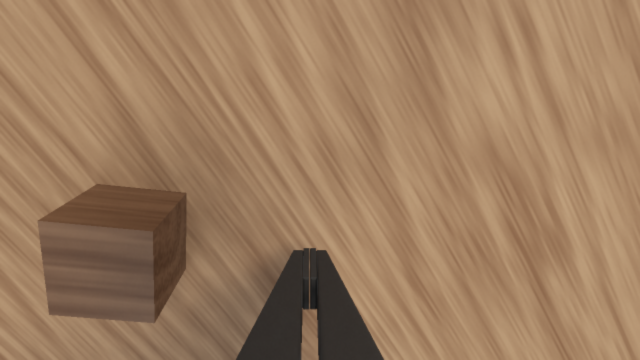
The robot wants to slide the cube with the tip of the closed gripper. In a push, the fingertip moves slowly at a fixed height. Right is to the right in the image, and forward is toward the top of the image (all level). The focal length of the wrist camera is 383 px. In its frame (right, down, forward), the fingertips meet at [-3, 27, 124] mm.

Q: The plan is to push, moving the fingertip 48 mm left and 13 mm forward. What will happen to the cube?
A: It slides, and turns counterclockwise by about 15° (seen from above).
